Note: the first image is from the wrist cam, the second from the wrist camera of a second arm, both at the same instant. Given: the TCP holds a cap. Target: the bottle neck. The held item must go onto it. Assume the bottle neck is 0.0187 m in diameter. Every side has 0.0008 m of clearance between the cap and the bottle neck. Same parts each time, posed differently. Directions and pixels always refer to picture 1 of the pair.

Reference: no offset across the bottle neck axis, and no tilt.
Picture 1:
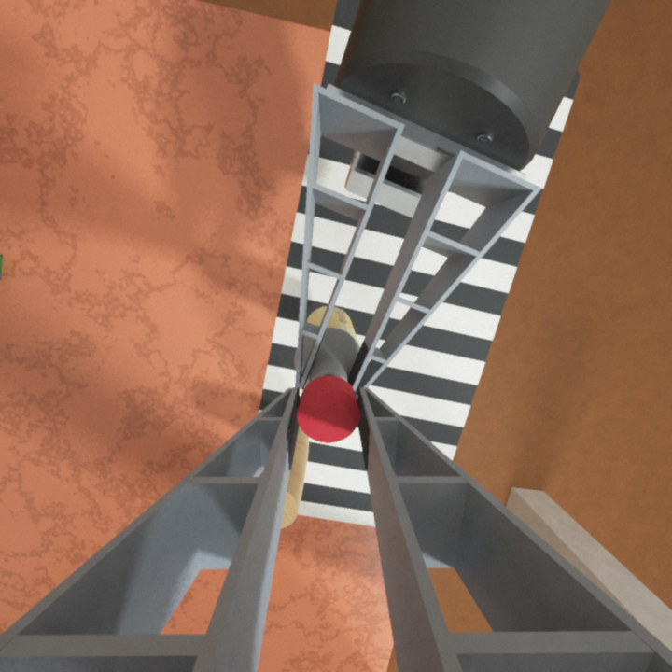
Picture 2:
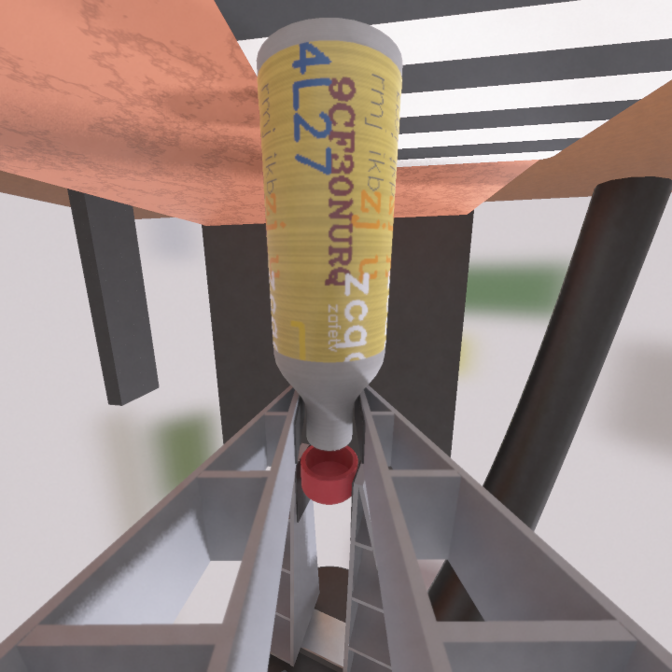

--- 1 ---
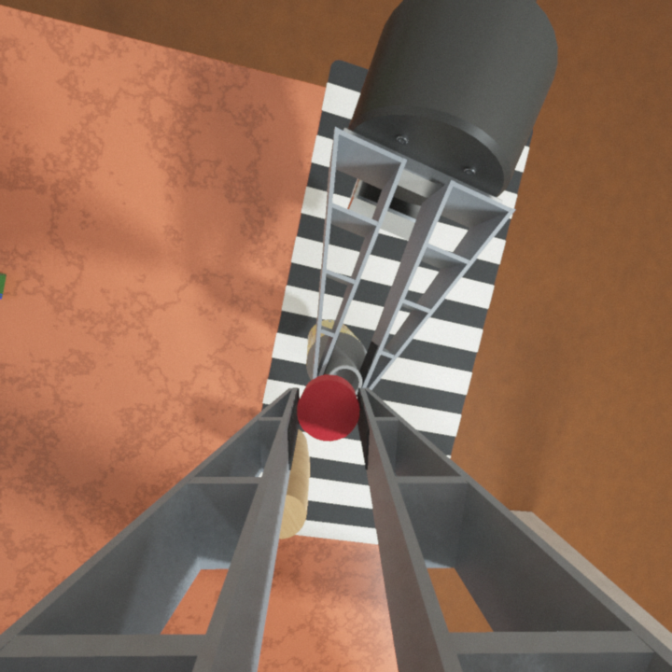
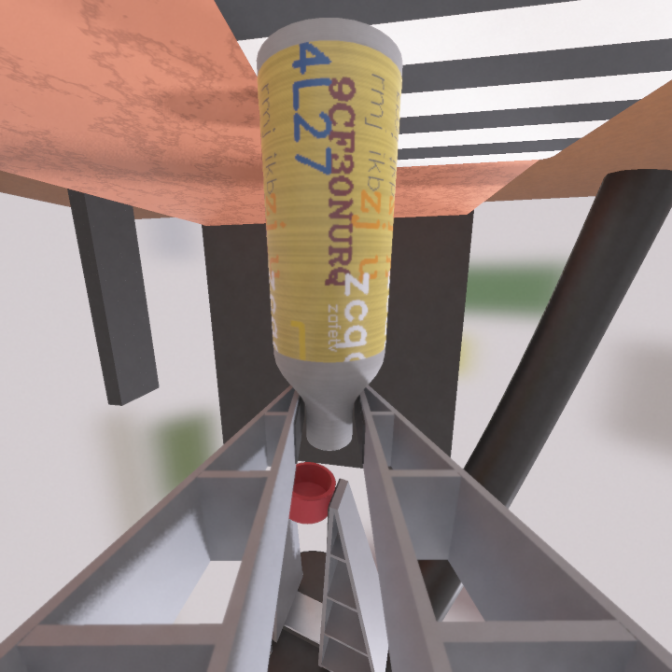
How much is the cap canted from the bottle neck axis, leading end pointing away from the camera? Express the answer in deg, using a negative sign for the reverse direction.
7

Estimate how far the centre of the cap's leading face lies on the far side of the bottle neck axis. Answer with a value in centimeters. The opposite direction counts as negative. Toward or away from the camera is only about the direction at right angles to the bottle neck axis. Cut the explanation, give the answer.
-0.2

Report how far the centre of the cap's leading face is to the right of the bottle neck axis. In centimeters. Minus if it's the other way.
-0.9
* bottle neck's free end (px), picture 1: [344, 382]
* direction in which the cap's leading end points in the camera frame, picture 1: [0.01, -0.07, 1.00]

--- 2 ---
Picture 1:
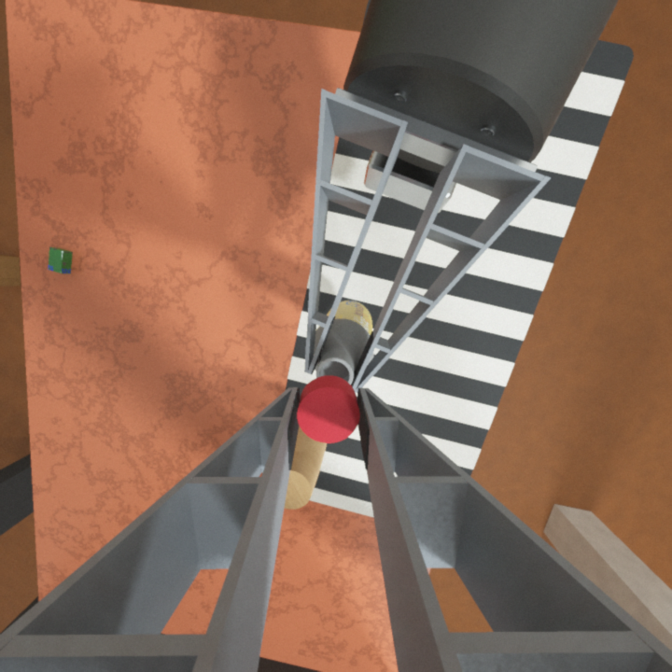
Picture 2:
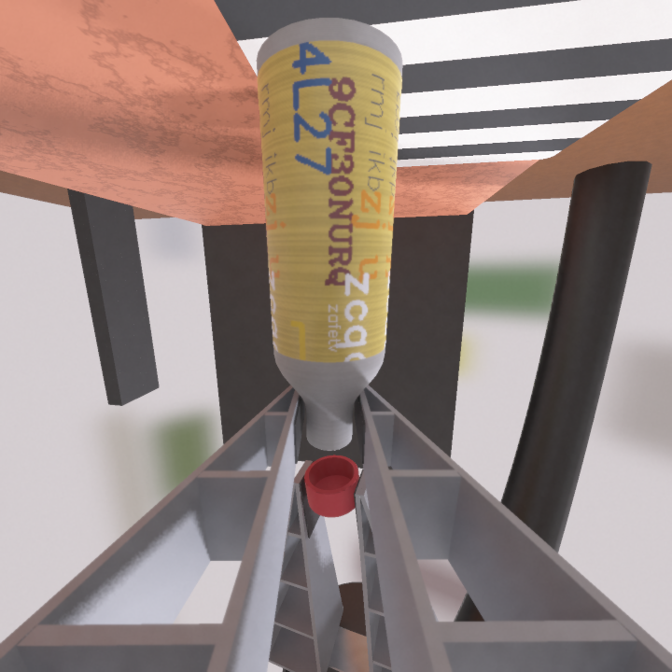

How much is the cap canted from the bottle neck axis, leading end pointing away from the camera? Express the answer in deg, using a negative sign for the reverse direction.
2

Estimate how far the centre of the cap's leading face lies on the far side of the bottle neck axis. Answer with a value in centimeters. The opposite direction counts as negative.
0.3
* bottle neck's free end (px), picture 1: [334, 375]
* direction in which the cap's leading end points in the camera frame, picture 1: [-0.01, -0.27, 0.96]
